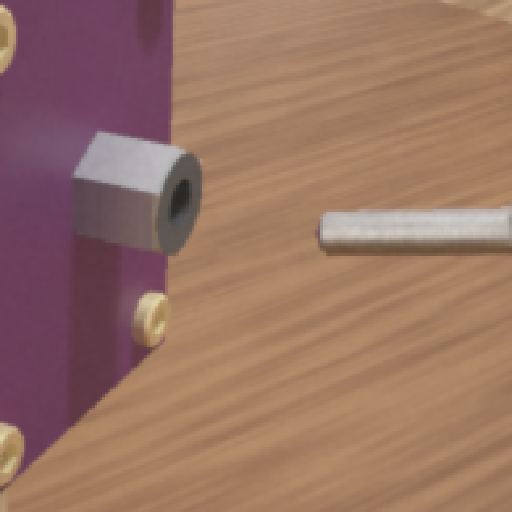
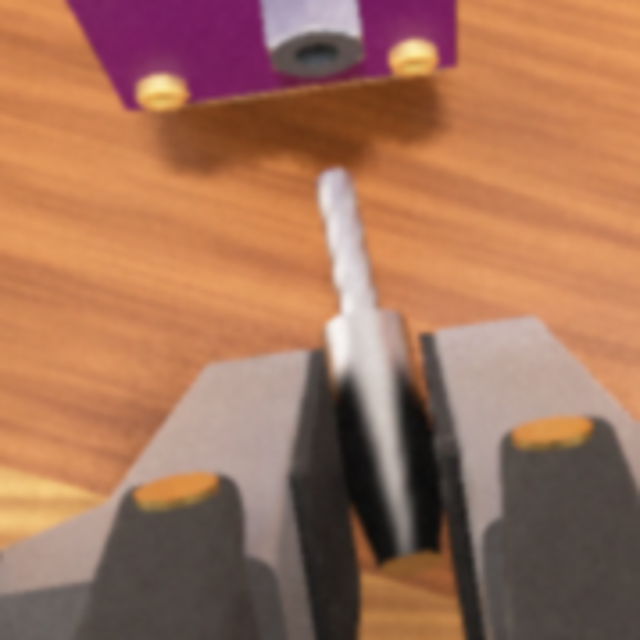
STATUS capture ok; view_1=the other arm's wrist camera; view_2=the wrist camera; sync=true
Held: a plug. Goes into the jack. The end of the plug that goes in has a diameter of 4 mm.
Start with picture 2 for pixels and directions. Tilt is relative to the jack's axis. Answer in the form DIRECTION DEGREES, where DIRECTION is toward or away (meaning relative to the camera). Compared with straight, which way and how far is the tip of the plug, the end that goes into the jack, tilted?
away 12

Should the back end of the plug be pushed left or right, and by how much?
Left, 3°

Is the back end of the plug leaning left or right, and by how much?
Right, 3°

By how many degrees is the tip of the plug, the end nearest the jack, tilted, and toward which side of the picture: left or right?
3° to the left
